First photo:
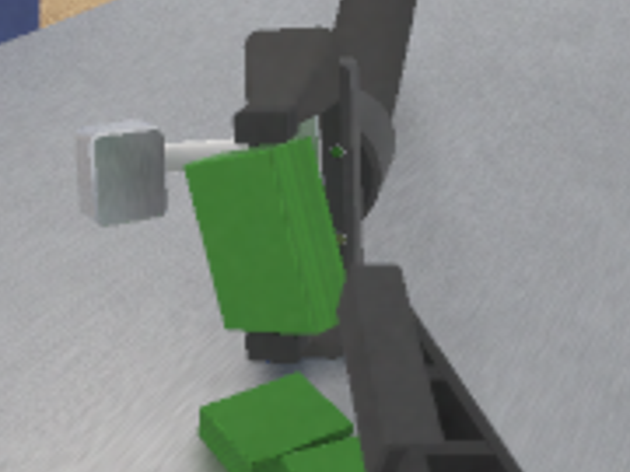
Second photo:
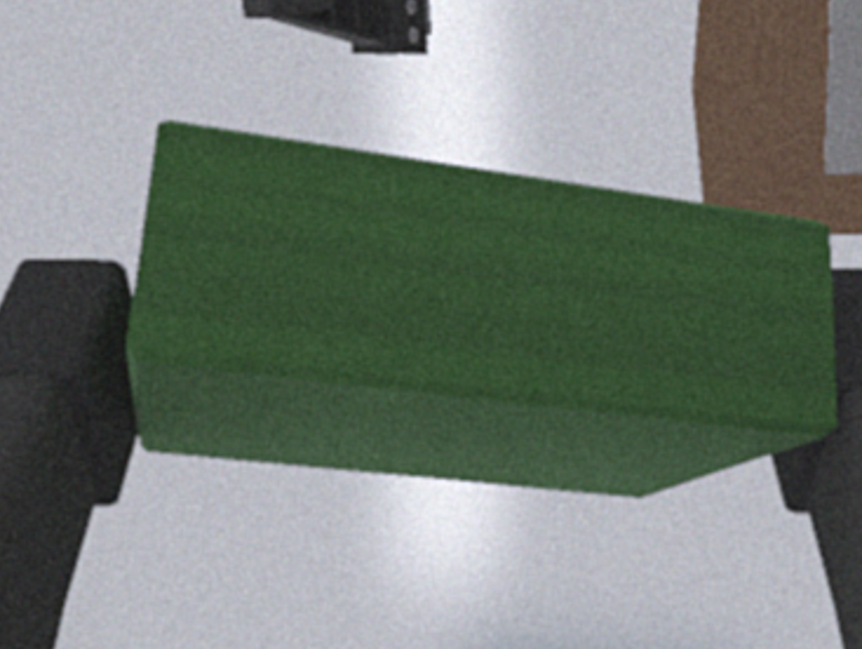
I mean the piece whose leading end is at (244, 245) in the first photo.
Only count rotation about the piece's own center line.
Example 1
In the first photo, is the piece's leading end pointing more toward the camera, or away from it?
Toward
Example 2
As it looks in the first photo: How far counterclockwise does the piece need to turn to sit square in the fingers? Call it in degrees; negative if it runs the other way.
-13
